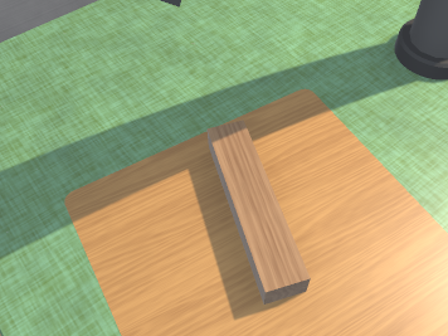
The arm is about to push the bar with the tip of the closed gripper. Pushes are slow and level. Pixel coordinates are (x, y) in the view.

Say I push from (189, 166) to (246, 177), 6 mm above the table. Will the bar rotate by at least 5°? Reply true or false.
true
